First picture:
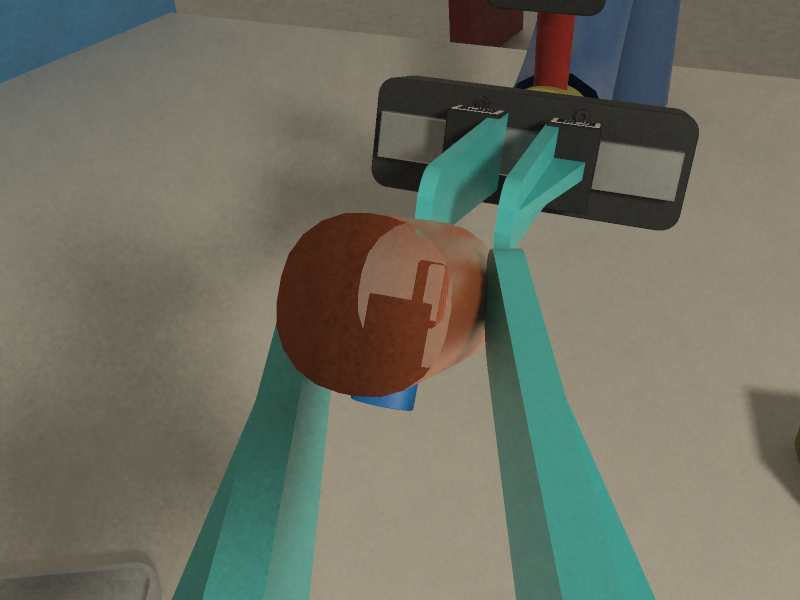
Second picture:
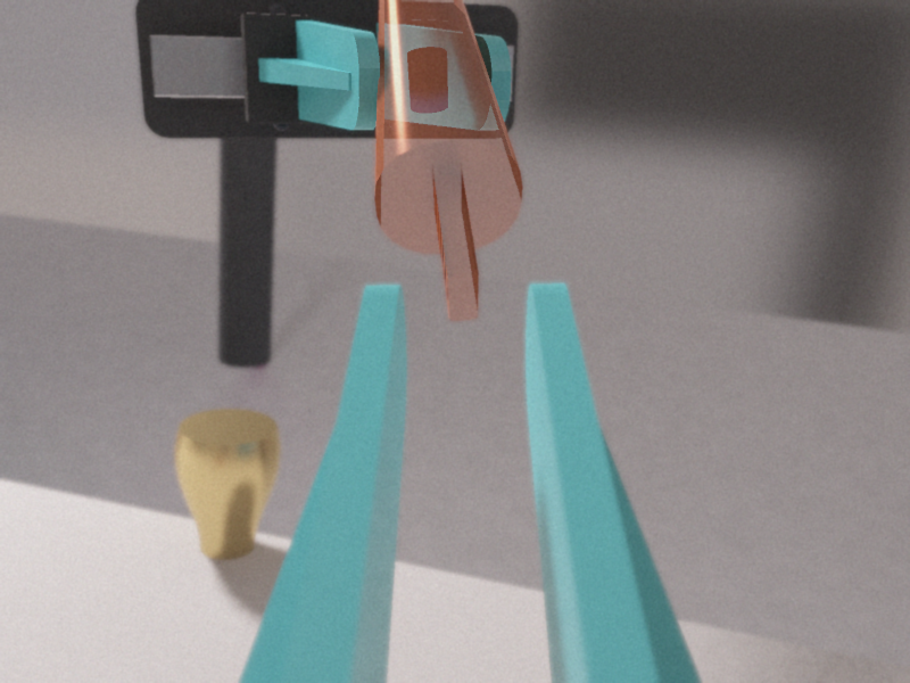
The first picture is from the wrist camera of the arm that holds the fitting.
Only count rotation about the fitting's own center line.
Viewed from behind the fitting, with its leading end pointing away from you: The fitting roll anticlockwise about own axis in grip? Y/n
No
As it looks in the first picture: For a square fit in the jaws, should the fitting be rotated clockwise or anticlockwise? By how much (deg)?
Anticlockwise, 11 degrees
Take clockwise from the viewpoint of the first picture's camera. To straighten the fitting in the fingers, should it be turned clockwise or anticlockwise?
Anticlockwise
